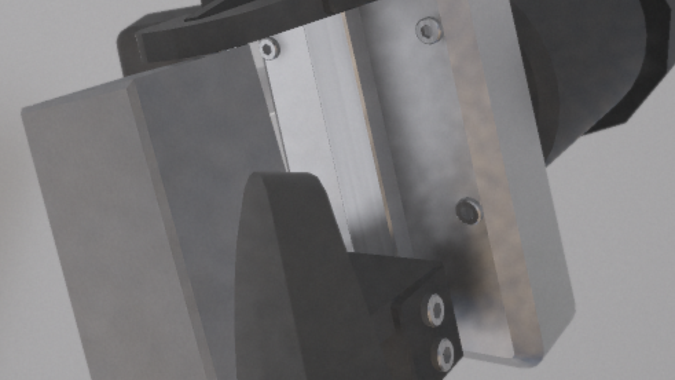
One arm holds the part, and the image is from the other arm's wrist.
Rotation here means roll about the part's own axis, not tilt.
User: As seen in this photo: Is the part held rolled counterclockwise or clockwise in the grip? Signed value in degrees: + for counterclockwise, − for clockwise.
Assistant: 6

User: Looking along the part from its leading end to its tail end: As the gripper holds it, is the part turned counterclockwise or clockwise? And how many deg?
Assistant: 6 degrees counterclockwise

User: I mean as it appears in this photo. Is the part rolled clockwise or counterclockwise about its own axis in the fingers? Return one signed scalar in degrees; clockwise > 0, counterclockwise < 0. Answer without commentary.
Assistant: -6
